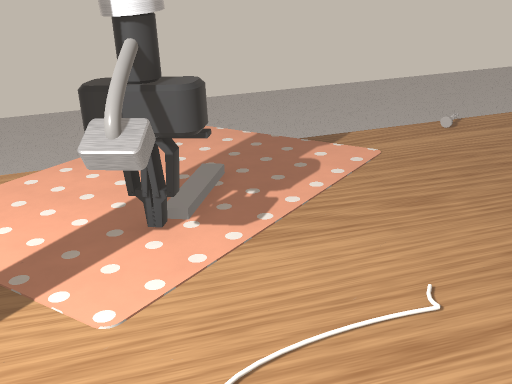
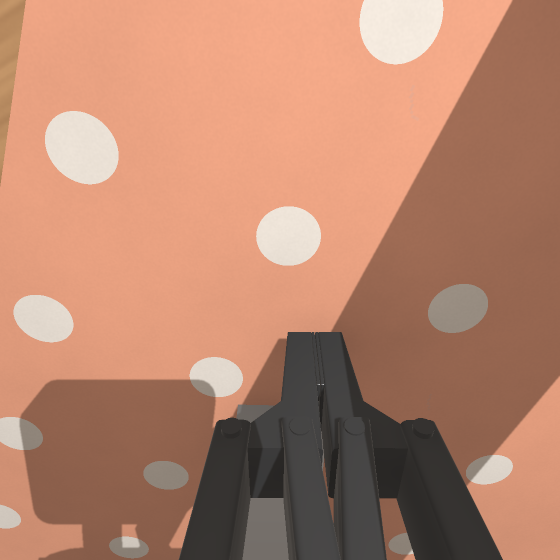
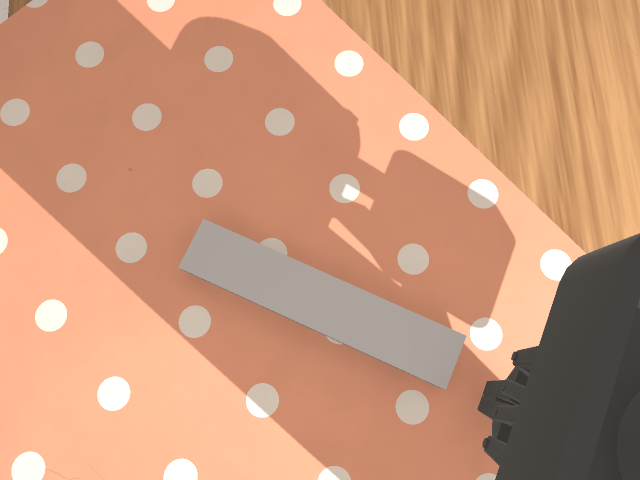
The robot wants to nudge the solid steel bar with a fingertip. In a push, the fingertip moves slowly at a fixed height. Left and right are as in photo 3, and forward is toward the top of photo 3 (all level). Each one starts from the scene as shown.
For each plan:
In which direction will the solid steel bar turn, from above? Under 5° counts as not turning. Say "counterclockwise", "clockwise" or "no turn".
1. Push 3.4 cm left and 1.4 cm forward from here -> no turn
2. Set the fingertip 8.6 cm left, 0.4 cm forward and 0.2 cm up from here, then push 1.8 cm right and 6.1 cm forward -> counterclockwise
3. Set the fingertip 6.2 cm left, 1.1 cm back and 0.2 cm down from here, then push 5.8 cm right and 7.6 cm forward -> counterclockwise
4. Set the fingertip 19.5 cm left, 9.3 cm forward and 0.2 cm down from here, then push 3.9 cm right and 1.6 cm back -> no turn
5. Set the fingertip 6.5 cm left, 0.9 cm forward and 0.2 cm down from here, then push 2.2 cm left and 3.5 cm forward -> counterclockwise
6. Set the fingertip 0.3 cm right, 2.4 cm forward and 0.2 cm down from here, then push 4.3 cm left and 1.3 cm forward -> no turn
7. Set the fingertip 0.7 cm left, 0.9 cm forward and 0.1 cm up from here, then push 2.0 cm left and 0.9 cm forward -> no turn
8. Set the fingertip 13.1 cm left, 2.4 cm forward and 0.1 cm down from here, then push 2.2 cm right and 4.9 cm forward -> clockwise
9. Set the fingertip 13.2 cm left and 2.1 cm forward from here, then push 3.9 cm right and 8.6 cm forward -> clockwise
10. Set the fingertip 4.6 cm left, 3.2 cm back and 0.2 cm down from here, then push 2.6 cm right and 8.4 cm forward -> counterclockwise
